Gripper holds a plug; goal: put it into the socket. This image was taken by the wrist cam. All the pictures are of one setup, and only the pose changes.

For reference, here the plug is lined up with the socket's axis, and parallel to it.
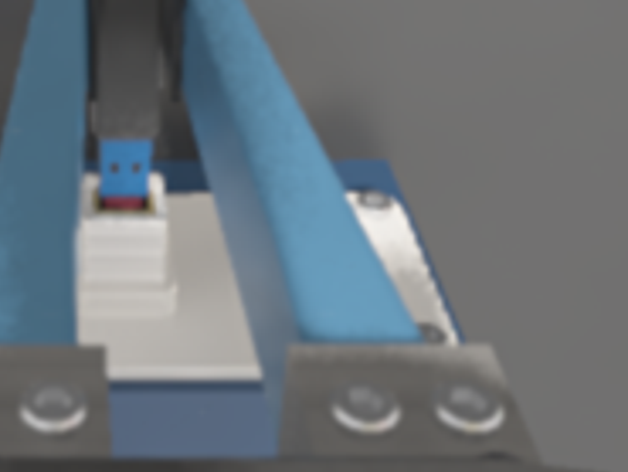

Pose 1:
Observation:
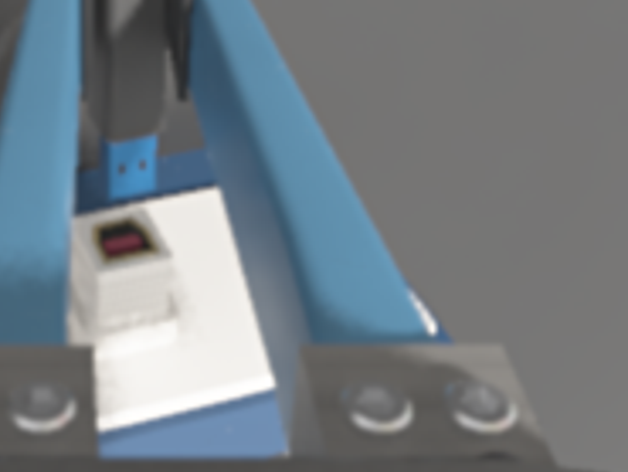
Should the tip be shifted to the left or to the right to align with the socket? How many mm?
Right, 1 mm
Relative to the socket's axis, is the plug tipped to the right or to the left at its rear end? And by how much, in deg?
Left, 3 degrees
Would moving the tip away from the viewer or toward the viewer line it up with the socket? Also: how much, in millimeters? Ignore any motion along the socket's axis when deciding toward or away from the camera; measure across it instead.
Toward, 2 mm
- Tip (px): x=123, y=183

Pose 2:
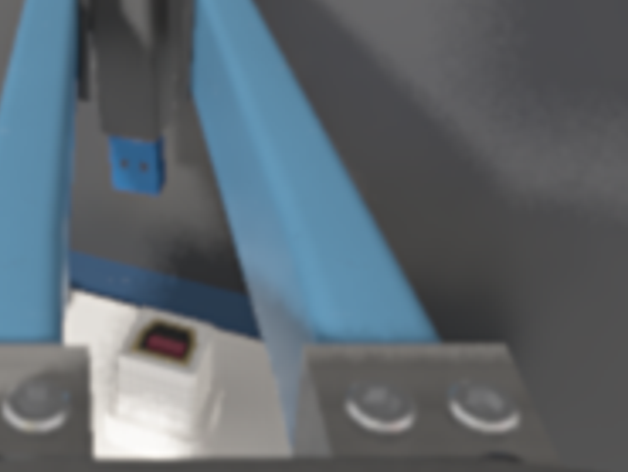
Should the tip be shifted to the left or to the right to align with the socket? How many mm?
Right, 5 mm
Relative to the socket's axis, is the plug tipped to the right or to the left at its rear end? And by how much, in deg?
Left, 5 degrees
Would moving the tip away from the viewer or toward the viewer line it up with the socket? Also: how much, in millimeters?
Toward, 6 mm
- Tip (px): x=143, y=180

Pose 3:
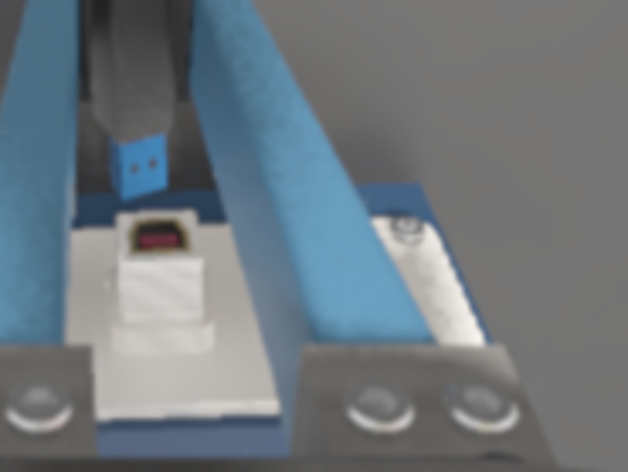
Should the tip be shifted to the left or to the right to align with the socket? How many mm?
Right, 4 mm
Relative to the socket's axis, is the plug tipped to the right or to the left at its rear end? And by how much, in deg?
Left, 1 degree
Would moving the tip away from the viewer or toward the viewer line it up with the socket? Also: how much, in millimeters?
0 mm
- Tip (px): x=135, y=182
